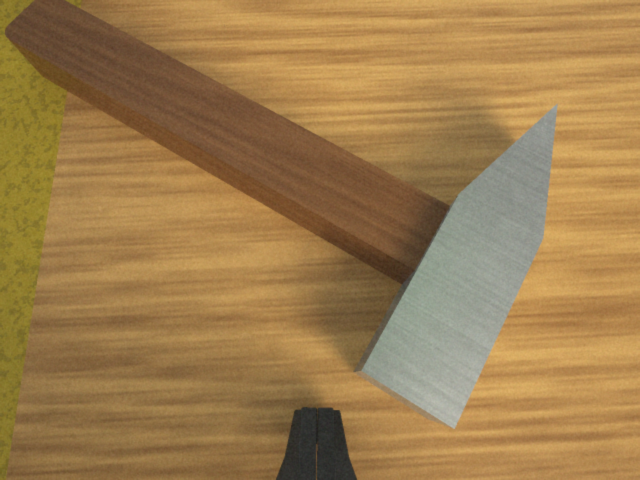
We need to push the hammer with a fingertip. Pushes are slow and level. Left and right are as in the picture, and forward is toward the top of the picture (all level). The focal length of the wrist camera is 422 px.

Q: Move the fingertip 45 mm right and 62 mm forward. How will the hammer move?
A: It slides along with almost no turn.
